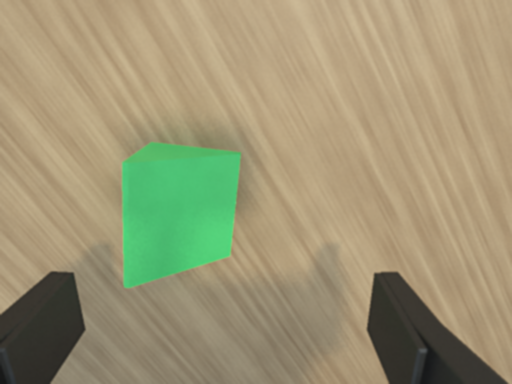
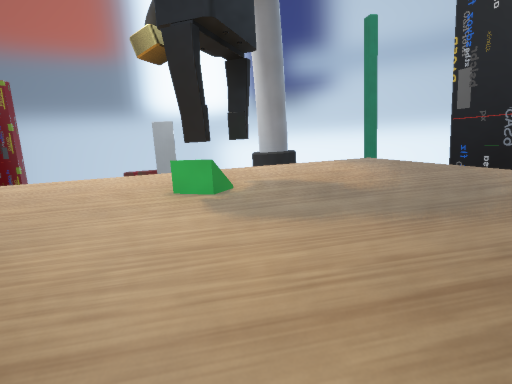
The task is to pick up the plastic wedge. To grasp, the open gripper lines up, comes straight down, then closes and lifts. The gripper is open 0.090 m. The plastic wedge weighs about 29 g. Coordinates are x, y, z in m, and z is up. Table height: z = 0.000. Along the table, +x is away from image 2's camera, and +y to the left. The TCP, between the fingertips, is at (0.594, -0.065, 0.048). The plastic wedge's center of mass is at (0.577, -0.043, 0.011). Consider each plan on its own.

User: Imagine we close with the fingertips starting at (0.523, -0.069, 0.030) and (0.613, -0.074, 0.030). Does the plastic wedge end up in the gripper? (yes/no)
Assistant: no

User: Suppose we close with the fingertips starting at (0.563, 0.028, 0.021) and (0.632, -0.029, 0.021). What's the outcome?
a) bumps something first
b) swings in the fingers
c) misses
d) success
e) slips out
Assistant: c
